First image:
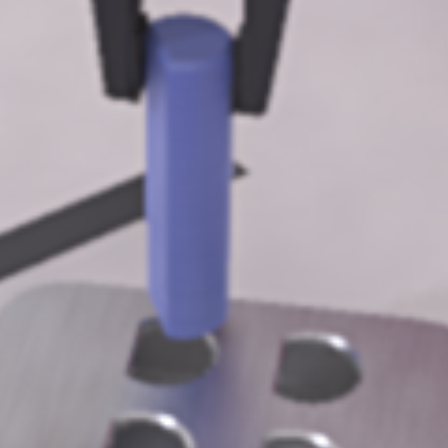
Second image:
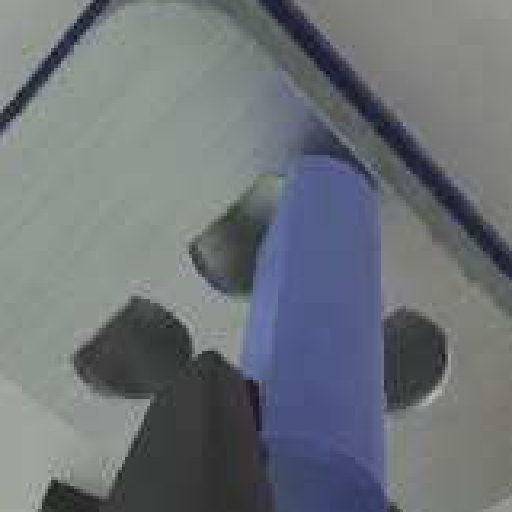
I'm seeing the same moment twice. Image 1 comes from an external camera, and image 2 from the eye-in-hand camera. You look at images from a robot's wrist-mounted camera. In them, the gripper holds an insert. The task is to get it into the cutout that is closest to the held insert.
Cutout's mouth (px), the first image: (164,351)
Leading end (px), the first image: (182,312)
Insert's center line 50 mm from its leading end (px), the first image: (183,127)
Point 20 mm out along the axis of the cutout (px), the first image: (164,280)
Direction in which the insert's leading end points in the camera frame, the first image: [0.02, 0.79, 0.61]
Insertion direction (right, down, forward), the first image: [0.02, 0.79, 0.61]
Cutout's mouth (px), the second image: (257,240)
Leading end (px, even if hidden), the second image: (312,217)
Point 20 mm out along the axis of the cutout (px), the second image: (246,301)
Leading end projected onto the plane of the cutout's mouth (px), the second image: (313,208)
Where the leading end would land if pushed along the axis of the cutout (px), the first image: (182,322)
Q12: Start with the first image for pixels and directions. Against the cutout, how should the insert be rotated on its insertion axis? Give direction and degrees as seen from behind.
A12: Clockwise 25.4°
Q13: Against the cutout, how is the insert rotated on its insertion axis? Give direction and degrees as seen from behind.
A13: Anticlockwise 25.4°
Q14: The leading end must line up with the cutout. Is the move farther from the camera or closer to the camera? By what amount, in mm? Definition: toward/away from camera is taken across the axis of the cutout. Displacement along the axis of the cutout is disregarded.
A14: Closer, 9.7 mm
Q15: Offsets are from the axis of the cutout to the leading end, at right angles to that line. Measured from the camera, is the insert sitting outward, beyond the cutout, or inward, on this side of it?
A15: Outward
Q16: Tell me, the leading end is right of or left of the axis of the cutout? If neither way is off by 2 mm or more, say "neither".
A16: Right
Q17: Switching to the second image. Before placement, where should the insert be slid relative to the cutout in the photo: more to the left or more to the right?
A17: It should be slid more to the left.
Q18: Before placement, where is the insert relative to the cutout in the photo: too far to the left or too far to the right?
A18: It's too far to the right.
